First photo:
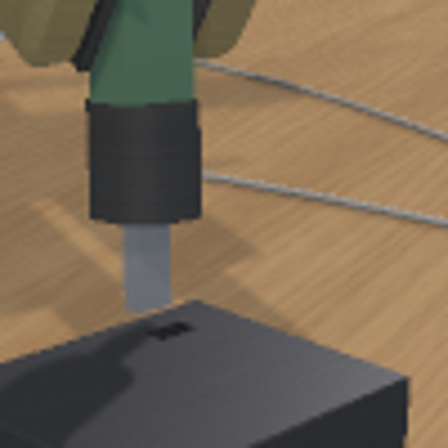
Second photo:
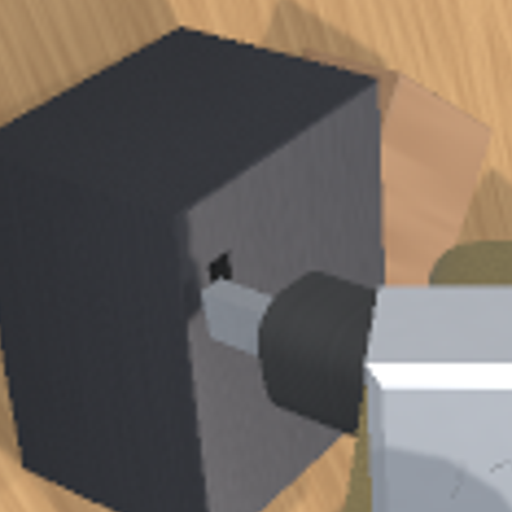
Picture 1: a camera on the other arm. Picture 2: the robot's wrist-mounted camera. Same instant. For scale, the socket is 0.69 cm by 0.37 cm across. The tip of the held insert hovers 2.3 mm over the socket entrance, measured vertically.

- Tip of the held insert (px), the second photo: (214, 307)
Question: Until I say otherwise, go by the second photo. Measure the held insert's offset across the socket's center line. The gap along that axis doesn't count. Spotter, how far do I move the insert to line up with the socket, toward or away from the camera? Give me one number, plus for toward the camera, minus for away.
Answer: -3.1 mm
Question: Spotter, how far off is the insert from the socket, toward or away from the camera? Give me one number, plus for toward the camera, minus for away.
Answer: +3.1 mm
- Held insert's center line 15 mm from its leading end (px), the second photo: (310, 343)
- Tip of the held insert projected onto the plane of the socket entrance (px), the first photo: (148, 323)
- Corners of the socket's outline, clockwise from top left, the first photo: (144, 332), (178, 321), (196, 328), (162, 339)
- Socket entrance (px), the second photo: (221, 282)
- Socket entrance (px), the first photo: (170, 330)
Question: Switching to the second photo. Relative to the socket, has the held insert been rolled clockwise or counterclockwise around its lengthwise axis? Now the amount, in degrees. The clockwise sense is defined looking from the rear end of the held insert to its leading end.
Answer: Can't tell exactly from this view: probably between 6° clockwise and 29° counterclockwise. A closer look or another angle would help.
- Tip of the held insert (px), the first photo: (148, 308)
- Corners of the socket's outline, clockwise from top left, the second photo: (209, 265), (228, 251), (232, 299), (214, 314)
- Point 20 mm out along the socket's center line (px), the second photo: (360, 331)
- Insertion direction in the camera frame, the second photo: [-0.87, -0.22, 0.44]
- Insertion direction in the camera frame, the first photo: [-0.06, 0.89, 0.46]
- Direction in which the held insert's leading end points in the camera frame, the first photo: [-0.03, 0.93, 0.36]
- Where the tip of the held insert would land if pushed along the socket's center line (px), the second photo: (198, 301)
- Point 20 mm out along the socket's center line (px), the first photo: (170, 197)
